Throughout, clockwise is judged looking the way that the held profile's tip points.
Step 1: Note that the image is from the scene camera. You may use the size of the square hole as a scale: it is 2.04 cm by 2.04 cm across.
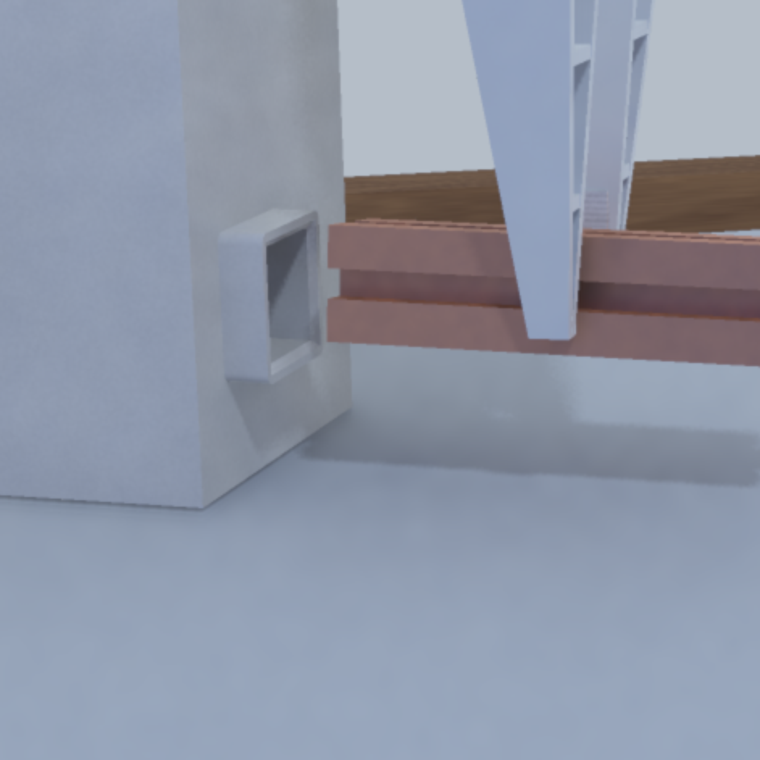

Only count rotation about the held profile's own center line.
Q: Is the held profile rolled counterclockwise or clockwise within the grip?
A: clockwise
